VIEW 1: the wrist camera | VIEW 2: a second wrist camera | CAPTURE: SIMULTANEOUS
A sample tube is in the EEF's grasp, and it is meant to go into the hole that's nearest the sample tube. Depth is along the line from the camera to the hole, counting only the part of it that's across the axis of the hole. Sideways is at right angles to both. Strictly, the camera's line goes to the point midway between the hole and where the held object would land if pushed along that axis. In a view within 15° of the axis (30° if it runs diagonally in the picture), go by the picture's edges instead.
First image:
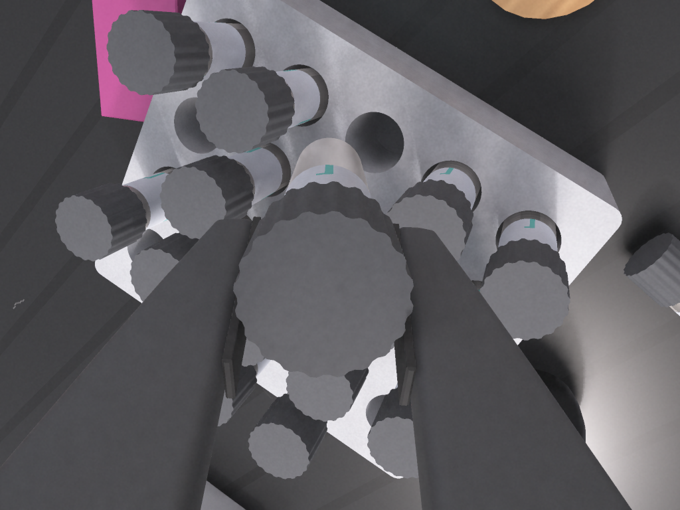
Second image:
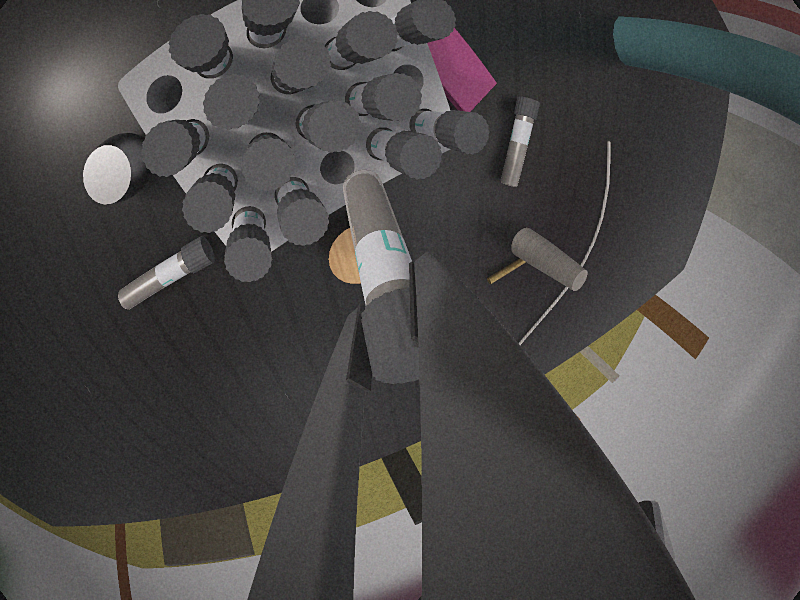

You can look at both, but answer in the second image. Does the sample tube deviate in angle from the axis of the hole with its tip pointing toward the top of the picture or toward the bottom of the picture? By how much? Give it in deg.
up, 16 degrees
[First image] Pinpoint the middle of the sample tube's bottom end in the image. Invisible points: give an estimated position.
(329, 170)
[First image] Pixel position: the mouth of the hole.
(374, 143)
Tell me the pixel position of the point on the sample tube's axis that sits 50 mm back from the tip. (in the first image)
(326, 233)
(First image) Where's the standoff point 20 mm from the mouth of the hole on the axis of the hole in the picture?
(353, 155)
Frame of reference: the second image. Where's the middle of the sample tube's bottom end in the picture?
(362, 185)
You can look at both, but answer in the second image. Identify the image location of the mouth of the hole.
(337, 167)
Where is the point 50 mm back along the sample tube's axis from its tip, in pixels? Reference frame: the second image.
(390, 285)
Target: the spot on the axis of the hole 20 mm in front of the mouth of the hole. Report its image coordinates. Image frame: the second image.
(348, 175)
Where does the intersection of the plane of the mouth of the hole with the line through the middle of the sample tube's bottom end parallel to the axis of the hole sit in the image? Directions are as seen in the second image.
(337, 167)
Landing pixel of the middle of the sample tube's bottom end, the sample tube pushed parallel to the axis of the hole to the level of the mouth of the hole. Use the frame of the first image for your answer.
(374, 143)
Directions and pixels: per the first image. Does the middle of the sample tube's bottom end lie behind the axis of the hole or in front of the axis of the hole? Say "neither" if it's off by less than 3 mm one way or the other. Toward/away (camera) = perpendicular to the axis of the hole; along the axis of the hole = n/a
neither
